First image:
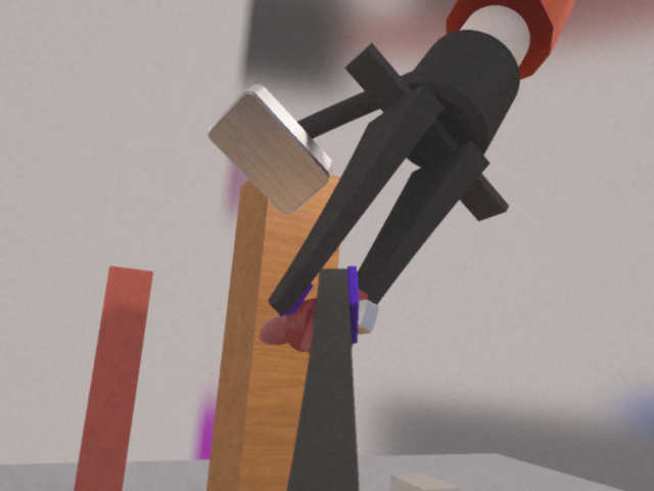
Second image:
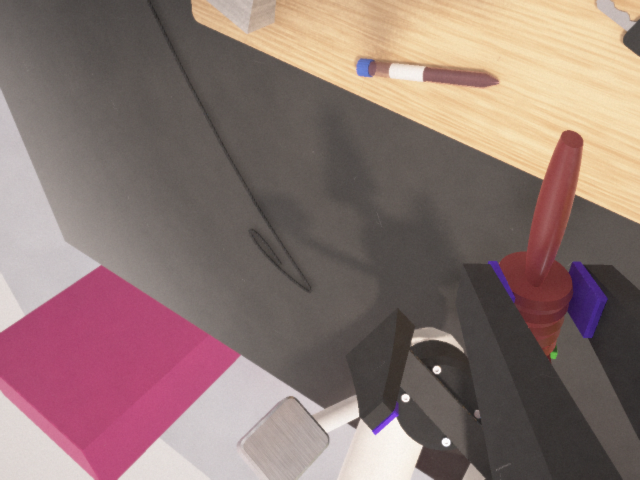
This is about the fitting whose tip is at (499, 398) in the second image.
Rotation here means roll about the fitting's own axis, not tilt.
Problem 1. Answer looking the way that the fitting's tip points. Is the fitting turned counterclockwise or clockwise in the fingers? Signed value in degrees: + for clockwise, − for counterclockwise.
+16
